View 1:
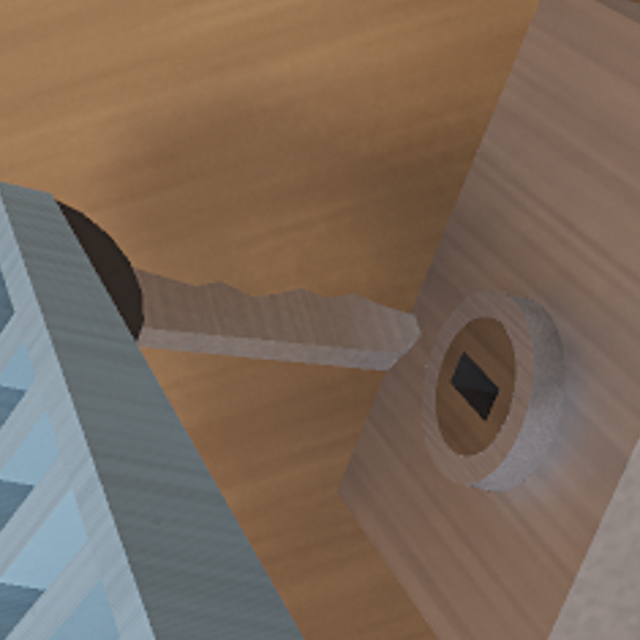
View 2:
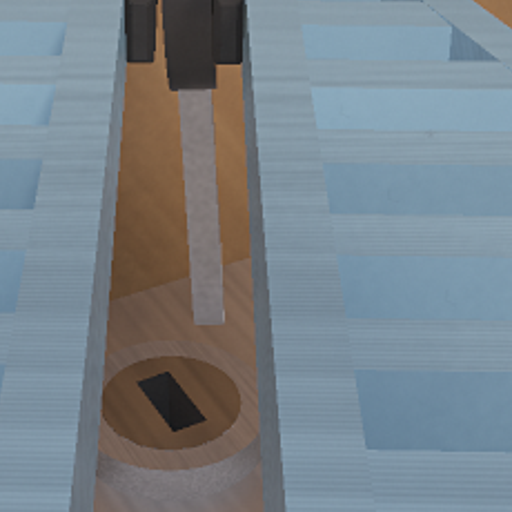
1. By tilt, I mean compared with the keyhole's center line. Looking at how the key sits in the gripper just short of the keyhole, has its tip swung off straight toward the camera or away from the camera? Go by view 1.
Its tip has swung 3.1° away from the camera.
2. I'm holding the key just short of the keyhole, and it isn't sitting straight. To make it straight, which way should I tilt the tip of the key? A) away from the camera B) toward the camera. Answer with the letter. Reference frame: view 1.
B
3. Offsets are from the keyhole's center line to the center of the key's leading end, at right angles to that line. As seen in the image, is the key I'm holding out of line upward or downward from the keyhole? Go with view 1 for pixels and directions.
upward
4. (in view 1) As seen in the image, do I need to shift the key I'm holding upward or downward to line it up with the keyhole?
downward
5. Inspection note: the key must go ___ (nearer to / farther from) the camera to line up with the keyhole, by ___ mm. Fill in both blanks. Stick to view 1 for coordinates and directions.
Farther from, 1.9 mm
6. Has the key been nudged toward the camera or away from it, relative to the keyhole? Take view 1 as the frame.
Toward it
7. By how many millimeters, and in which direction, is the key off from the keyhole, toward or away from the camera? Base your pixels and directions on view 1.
1.9 mm toward the camera
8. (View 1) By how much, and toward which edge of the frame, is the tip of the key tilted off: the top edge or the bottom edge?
7.2° toward the top edge
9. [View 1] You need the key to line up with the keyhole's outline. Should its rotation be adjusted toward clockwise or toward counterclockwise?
It should be adjusted toward counterclockwise.
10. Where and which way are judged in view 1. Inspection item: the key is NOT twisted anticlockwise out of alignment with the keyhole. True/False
True
